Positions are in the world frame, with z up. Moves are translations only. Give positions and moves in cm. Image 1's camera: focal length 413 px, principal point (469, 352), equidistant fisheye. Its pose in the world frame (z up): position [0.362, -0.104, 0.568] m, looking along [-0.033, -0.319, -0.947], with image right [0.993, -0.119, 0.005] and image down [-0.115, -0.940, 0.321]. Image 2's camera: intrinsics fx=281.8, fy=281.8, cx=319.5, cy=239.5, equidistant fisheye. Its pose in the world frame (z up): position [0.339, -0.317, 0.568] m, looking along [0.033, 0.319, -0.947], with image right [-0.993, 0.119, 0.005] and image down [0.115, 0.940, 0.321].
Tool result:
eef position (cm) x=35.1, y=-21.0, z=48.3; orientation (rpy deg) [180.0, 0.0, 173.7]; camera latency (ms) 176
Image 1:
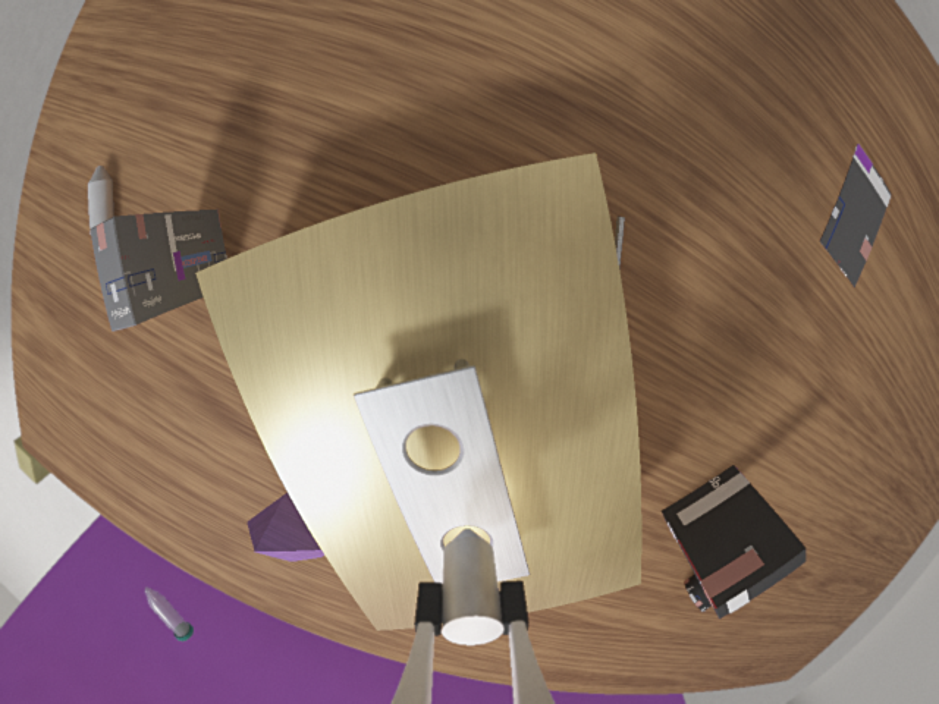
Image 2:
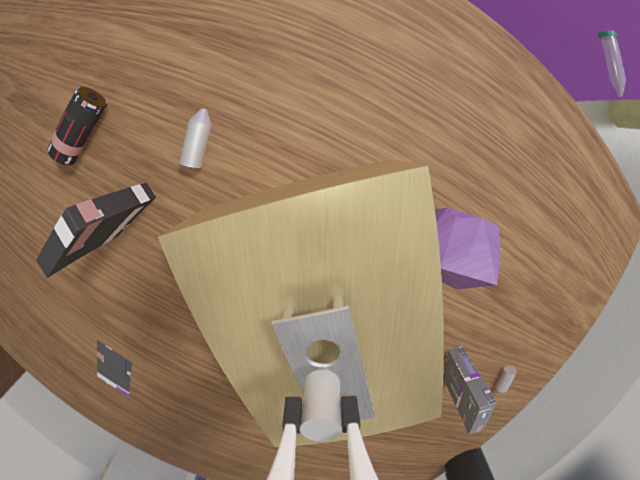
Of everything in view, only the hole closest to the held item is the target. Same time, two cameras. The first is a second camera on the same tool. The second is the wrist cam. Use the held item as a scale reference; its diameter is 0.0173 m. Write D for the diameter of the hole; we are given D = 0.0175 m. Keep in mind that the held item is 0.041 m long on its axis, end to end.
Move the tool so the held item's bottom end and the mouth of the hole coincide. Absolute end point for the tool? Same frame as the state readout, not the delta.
x=35.0, y=-21.9, z=48.1
